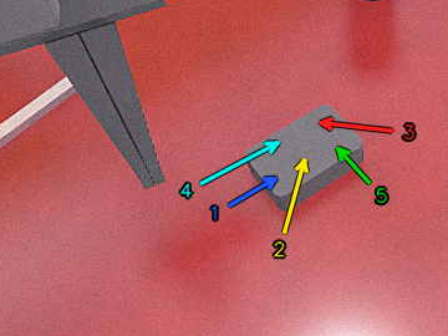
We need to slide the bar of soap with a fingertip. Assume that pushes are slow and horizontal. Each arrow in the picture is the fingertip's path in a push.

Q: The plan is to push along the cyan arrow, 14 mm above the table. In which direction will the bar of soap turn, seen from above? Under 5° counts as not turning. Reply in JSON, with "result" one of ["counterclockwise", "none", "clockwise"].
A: {"result": "clockwise"}
